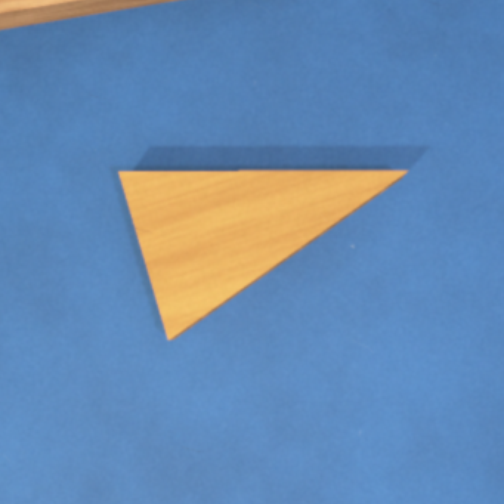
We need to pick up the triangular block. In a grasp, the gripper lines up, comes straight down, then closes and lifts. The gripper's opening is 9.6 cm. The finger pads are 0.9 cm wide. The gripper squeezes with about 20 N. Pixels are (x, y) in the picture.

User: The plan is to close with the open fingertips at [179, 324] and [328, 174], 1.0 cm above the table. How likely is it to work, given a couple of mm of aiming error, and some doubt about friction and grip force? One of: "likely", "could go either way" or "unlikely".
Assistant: unlikely
